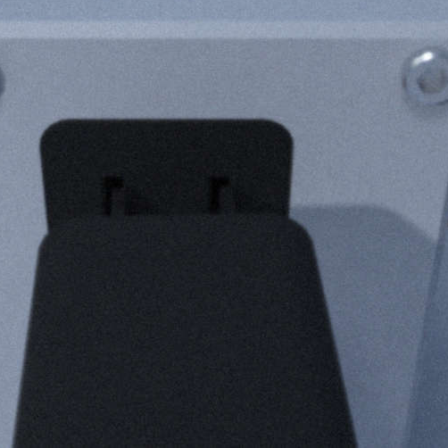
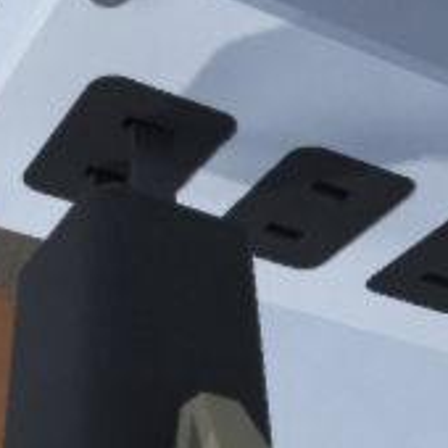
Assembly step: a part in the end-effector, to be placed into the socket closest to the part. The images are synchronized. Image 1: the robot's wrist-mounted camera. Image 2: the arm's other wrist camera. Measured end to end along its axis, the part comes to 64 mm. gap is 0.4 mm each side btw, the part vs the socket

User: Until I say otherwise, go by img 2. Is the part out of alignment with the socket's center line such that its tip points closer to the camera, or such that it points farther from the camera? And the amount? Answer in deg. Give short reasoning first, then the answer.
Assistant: If it were straight, the part would be seen about 51° from end-on
It's seen about 49° from end-on
Its tail end leans 51 - 49 = 2° closer to the camera, so its tip points farther from the camera
Answer: Farther, 2 deg

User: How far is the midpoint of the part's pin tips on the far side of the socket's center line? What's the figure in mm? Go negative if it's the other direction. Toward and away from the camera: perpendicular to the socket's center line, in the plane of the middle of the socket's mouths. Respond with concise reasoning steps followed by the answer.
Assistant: Img 2: tip at (130, 155), socket at (126, 154)
Img 1: tip at (172, 207), socket at (167, 203)
Let g be the gap along the axis, d the offset away from img 2's camera, and s the offset to the right in img 2
s ≈ 0.6 mm
In img 2 it looks 0.1 mm out along the axis: 0.78 g + 0.63 d = 0.1
In img 1 it looks 0.6 mm across the axis (right is positive): -0.86 d + 0.51 s = 0.6
Solving: g = 0.4 mm, d = -0.3 mm
Answer: -0.3

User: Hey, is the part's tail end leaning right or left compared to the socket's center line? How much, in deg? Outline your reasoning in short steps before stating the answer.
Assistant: Tip at (130, 155)
30 mm back along its center line: (131, 331)
If it were straight, that would be at (133, 336)
The difference has a component of 2.3 px left
At about 7.79 px/mm, that's 2.3 / 7.79 = 0.3 mm
Its tail end leans asin(0.3 / 30) = 1° that way, so its tip points right
Answer: Left, 1 deg

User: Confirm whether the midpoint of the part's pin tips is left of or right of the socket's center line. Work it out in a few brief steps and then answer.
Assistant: Tip at (130, 155), socket at (126, 154)
Gap along the axis ≈ 0.5 mm
Pushed straight in, it lands at (130, 152)
Its miss has a component of 4.4 px right
Scale that way ≈ 6.73 px/mm
Offset = 4.4 / 6.73 = 0.7 mm
Answer: Right

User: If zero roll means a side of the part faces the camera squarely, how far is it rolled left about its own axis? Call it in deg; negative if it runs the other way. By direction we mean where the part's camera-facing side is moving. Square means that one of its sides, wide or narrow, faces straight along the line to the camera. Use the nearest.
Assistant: -28
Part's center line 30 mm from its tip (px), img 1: (179, 383)
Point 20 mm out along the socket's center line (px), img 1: (164, 314)
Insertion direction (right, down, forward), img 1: [0.00, -0.59, 0.81]
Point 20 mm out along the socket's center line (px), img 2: (127, 269)
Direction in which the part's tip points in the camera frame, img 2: [0.01, -0.75, 0.67]
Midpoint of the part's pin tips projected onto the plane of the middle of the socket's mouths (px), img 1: (172, 205)
